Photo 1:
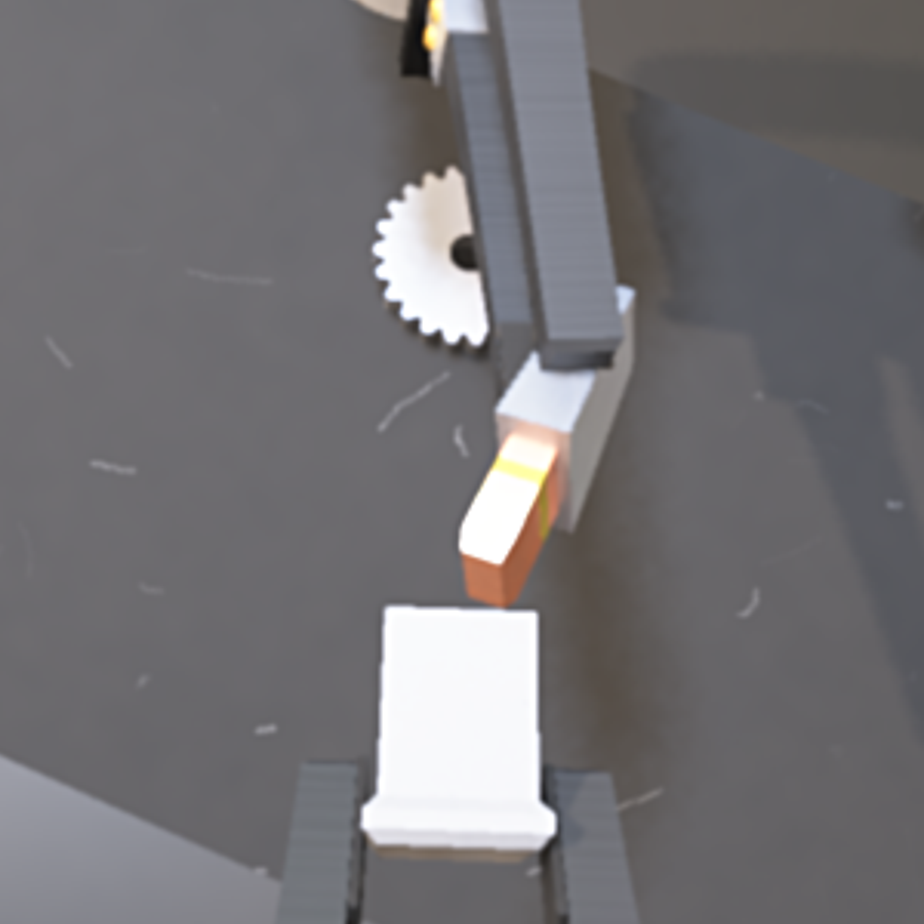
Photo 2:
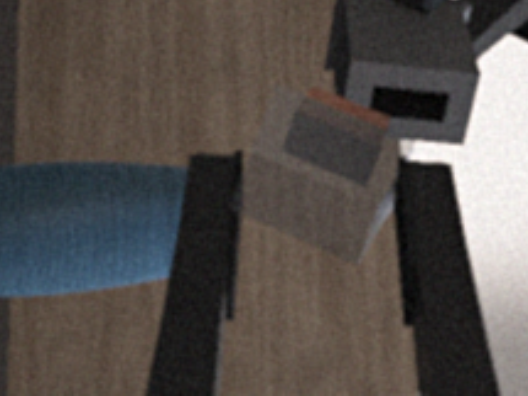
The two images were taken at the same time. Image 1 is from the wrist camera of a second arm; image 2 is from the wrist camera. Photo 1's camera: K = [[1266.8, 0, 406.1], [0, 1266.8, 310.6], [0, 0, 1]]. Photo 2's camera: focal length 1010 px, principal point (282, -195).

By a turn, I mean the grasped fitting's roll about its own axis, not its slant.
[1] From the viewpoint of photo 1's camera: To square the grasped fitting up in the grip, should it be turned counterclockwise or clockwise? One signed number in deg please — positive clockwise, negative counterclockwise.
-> 18
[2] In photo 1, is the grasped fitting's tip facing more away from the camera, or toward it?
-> Toward
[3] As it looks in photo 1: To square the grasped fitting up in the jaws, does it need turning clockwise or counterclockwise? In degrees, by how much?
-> Clockwise, 18 deg
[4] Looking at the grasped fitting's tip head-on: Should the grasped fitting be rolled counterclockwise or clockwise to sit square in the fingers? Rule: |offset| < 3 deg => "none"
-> Clockwise
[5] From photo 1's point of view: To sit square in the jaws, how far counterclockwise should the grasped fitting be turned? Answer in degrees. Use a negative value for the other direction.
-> -18
